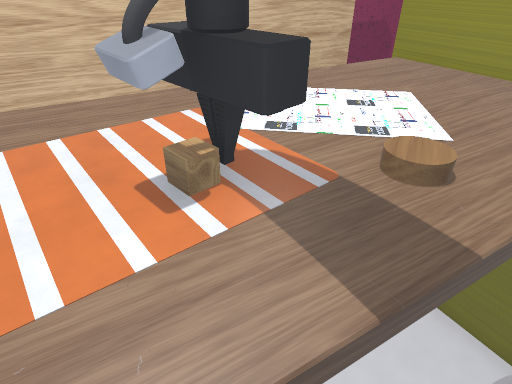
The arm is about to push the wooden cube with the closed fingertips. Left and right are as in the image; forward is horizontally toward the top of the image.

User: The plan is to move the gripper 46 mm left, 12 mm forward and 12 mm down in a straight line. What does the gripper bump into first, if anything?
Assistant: The wooden cube
